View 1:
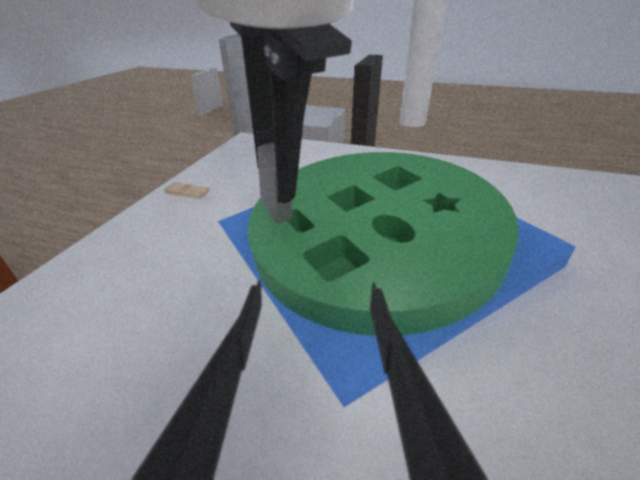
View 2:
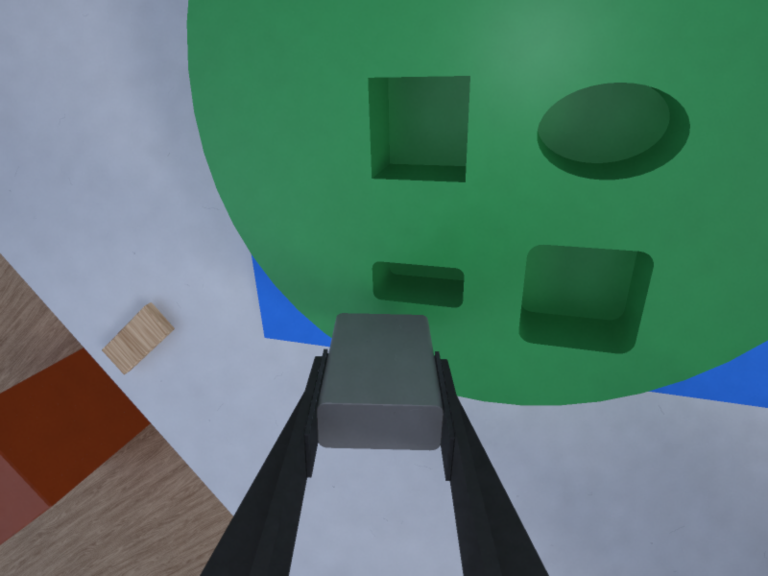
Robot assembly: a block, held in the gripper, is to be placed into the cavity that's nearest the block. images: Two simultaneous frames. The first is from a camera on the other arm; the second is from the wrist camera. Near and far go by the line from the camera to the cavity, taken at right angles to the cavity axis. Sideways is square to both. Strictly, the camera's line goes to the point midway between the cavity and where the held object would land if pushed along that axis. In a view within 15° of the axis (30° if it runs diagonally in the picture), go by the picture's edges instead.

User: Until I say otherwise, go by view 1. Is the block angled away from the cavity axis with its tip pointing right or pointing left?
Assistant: left
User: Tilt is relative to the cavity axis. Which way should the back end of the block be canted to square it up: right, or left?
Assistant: It should be canted left.
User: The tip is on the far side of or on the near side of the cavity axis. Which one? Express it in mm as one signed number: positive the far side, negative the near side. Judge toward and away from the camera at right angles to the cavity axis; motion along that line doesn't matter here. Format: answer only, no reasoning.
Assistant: 4.2
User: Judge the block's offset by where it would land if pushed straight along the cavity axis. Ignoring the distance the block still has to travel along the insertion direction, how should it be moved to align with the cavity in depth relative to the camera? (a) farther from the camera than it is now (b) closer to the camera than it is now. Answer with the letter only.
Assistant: b
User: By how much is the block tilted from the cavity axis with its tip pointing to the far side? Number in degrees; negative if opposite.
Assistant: 14
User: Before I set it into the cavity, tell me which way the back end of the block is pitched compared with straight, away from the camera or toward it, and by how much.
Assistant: Toward the camera by 14°
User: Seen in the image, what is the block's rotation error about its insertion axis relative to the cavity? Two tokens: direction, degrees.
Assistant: clockwise 2
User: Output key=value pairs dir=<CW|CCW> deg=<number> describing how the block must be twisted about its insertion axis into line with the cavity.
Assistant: dir=CCW deg=2
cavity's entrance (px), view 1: (298, 220)
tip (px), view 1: (275, 207)
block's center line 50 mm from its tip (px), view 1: (275, 159)
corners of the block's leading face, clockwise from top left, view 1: (259, 197), (275, 192), (292, 218), (276, 224)
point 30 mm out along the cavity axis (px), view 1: (293, 190)
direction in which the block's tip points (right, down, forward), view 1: [-0.08, 0.63, 0.77]
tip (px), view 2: (381, 332)
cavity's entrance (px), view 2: (416, 284)
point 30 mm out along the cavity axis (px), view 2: (396, 325)
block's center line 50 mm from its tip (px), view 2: (379, 424)
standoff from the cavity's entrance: 13.7 mm
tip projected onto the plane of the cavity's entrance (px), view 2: (391, 313)
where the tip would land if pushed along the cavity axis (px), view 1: (278, 221)
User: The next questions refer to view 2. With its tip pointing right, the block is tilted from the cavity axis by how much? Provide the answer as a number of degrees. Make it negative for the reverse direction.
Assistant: -13
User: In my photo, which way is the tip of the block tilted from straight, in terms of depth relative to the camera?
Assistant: Away from the camera
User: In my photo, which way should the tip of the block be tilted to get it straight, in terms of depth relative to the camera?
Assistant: Toward the camera
